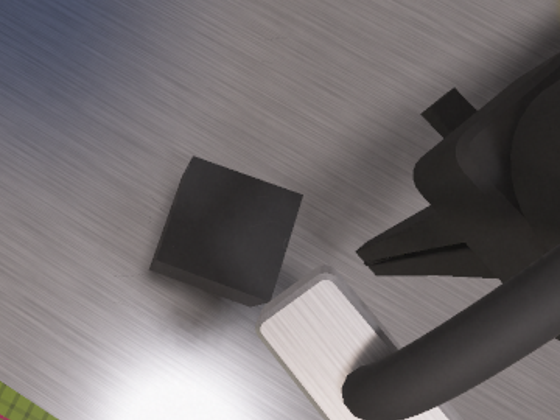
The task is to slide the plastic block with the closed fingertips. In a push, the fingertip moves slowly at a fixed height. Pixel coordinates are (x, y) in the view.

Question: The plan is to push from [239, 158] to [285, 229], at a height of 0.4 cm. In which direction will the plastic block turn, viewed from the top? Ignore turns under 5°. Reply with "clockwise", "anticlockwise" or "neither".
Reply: clockwise
